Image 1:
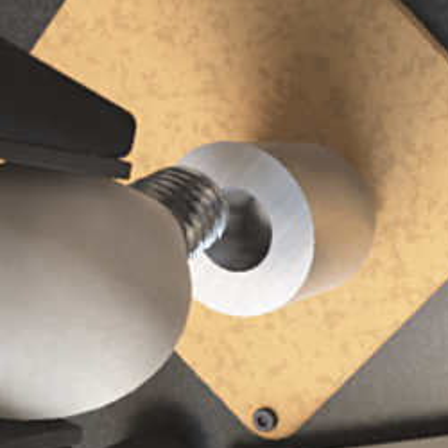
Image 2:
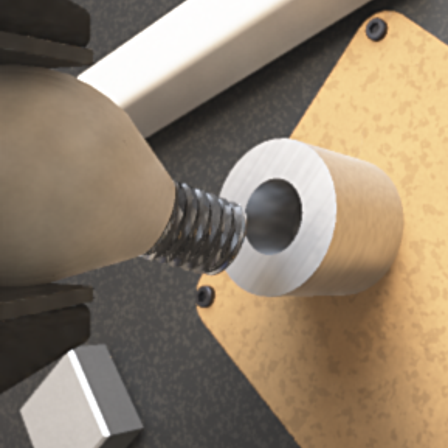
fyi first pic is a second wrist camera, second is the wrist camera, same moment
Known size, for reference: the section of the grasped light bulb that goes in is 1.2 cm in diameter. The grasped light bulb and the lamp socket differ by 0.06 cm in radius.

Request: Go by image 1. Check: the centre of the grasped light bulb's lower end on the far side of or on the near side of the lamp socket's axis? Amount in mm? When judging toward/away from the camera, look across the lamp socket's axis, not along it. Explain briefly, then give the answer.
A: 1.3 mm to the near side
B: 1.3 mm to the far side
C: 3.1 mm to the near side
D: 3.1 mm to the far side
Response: Image 1: leading end at [188, 205], lamp socket at [233, 230]
Image 2: leading end at [224, 239], lamp socket at [272, 216]
Let g be the gap along the axis, d the offset away from image 1's camera, and s the offset downward in image 1
s ≈ -4.5 mm
In image 1 it looks 4.8 mm out along the axis: 0.6 g + 0.8 d + 0.02 s = 4.8
In image 2 it looks 6.4 mm out along the axis: 0.7 g - 0.65 d + 0.29 s = 6.4
Solving: g = 9.8 mm, d = -1.3 mm
Answer: A
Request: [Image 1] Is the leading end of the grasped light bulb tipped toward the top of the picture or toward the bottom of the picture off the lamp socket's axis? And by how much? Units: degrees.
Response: up, 15°
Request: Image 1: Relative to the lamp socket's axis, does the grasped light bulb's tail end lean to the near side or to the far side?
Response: near side
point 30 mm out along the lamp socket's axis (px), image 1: [61, 259]
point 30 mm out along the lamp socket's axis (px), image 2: [98, 192]
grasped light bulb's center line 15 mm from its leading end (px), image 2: [127, 208]
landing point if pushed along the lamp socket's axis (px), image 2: [270, 243]
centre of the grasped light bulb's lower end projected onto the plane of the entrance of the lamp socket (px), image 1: [234, 200]
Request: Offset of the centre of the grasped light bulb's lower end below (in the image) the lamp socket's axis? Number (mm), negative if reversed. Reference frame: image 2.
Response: 4.6
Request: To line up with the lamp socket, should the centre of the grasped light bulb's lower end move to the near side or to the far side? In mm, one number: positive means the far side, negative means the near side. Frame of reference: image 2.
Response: 0.6
